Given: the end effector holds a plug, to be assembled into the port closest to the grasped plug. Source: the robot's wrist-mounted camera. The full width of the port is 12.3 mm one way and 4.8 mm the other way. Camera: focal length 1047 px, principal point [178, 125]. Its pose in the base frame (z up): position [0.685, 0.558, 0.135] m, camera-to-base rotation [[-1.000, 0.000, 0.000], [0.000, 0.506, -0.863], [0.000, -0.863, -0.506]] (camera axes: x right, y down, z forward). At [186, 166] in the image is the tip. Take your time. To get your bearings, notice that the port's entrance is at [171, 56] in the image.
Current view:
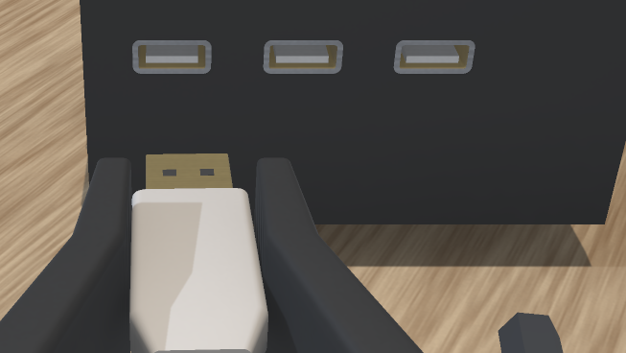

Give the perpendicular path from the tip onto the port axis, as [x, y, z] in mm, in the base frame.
[2.4, 0.0, -3.0]
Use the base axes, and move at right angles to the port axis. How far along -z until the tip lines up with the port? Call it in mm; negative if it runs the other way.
3.0
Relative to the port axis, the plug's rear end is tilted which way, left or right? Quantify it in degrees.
Right, 2°
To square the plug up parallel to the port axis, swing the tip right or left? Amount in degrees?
Right, 2°
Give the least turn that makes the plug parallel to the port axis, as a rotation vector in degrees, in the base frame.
[-3, 0, -2]
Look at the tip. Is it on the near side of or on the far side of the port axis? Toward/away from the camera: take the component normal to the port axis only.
Near side
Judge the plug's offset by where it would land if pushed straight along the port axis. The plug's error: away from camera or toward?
Toward the camera.
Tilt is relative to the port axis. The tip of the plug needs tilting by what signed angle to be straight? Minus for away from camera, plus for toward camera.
+3°
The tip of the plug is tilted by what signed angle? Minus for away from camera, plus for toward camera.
-3°
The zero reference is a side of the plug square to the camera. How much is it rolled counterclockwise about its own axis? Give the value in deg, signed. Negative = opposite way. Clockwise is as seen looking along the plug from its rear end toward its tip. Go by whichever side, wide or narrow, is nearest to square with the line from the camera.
-4
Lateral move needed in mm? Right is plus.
-2.4 mm
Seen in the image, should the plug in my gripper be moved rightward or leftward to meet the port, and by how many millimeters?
Leftward, 2.4 mm
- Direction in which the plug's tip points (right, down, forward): [-0.03, -0.46, 0.89]
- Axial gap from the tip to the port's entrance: 41.7 mm
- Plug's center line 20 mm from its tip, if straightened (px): [187, 249]
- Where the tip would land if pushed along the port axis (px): [185, 42]
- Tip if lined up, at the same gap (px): [170, 183]
